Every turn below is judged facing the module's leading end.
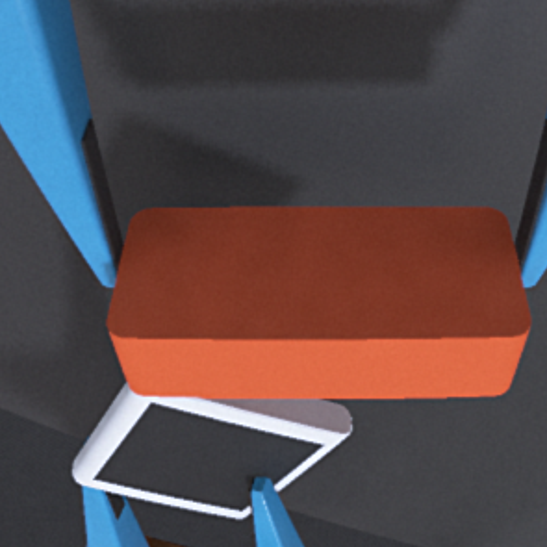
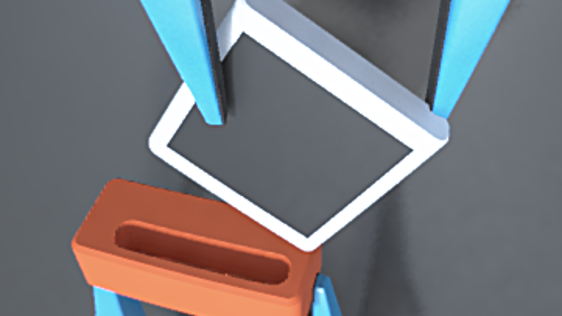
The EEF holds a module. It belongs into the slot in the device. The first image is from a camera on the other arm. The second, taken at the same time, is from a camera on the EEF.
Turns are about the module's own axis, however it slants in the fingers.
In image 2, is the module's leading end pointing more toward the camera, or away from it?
Away
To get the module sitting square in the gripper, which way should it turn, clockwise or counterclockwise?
Clockwise
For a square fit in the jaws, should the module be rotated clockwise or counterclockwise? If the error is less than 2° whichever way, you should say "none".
Clockwise
